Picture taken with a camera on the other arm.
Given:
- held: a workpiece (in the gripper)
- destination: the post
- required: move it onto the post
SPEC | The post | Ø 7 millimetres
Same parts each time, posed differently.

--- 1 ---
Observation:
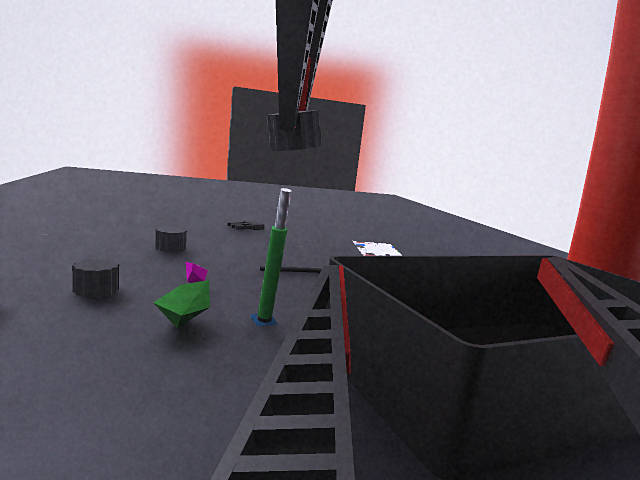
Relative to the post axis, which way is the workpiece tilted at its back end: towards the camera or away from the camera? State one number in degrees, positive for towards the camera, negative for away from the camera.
-5
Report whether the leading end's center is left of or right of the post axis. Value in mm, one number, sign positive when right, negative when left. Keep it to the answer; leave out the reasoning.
+2

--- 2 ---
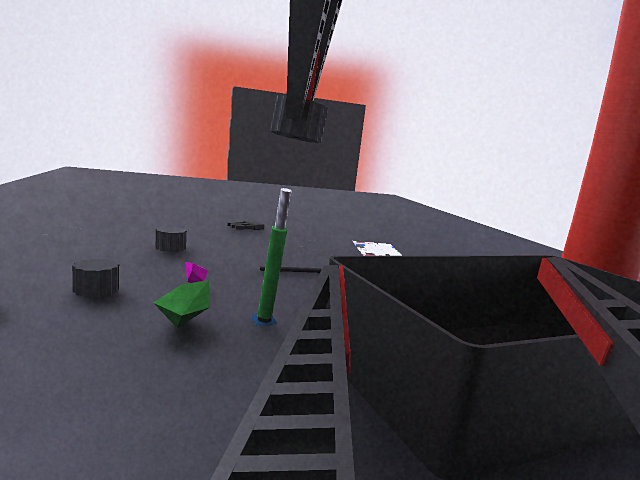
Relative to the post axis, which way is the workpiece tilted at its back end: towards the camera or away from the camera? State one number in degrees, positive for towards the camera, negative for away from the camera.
-14
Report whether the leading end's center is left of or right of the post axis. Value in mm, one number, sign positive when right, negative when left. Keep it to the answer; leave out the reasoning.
0

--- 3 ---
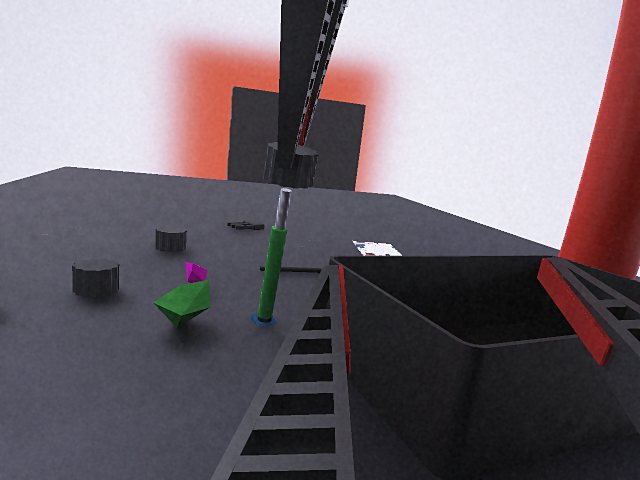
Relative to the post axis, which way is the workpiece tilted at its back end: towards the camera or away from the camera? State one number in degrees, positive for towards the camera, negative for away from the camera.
0
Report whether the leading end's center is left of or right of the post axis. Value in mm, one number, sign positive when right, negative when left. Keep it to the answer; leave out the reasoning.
0

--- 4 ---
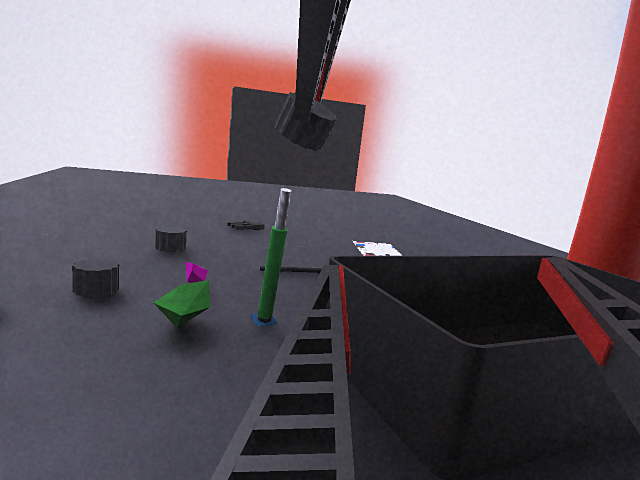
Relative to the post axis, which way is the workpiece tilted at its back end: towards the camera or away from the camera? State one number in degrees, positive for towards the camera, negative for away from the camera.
+9
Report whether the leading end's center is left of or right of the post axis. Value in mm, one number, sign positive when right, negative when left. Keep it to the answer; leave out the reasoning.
+2

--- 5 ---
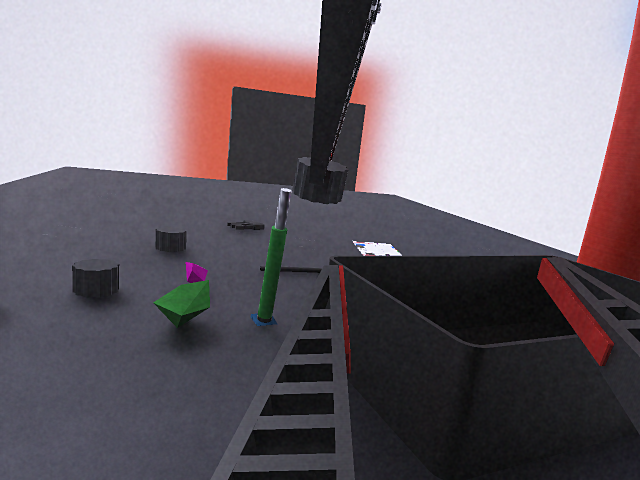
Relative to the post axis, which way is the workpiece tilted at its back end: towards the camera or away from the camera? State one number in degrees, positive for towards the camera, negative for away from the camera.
0
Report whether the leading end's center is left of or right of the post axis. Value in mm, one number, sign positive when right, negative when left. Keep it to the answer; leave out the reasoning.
+20

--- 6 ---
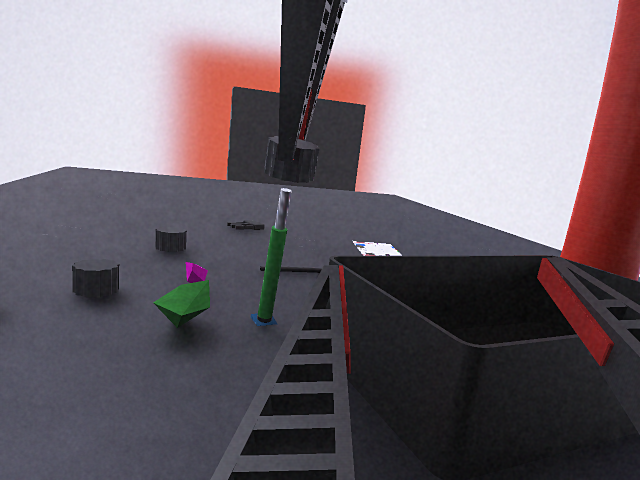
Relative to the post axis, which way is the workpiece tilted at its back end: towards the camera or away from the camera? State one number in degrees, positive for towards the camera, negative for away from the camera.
0
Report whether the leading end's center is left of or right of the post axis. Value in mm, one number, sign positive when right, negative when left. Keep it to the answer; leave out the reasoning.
0

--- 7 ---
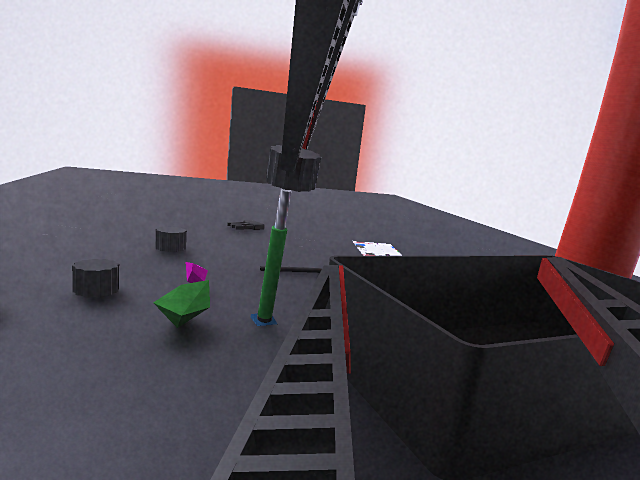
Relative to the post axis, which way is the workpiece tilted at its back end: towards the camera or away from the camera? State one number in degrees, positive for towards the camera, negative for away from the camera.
0
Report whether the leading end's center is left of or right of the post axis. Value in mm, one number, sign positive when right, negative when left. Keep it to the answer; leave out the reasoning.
+2

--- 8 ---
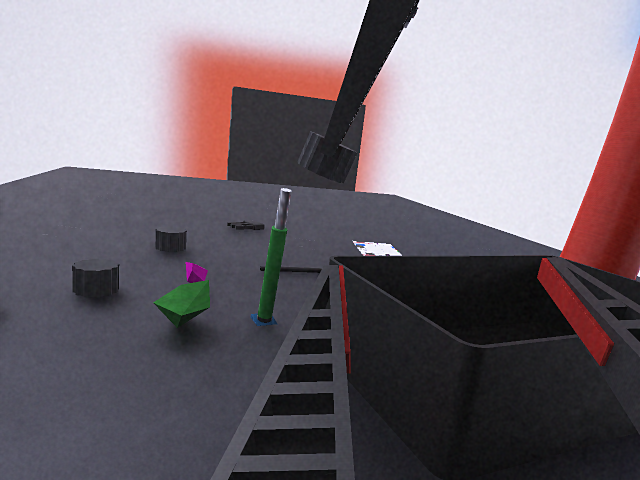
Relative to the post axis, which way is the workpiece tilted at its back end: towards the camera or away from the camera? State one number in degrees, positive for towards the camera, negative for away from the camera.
-6
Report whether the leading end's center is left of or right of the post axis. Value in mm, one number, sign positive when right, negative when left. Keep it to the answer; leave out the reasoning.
+19
